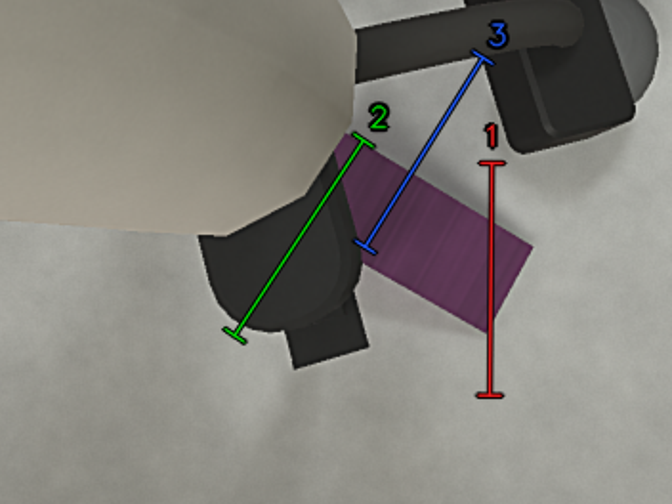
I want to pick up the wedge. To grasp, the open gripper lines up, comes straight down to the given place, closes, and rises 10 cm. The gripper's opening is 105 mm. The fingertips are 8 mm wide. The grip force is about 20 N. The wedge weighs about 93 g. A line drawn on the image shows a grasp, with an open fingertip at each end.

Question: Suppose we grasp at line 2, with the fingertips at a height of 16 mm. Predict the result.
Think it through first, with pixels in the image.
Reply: Open fingertips: (234, 335) and (363, 140)
Way in: clear.
The fingers overlap it by 22 mm from their tips.
Width at the pads: 48 mm
Once gripped, the pads press on it about 10° from head-on.
Weight: about 93 g
Center of mass: (383, 216), 27 mm horizontally from the middle of where it's gripped
The pads can hold that.
Answer: It's held firmly, and lifts cleanly.
